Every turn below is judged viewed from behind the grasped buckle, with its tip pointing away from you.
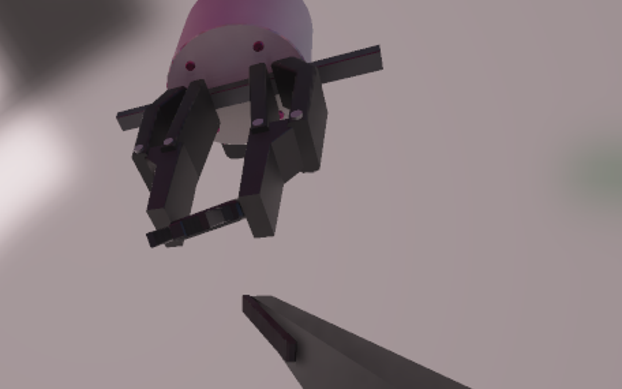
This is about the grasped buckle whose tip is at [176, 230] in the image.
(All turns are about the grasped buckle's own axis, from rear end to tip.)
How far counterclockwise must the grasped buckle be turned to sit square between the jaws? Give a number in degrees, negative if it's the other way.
12
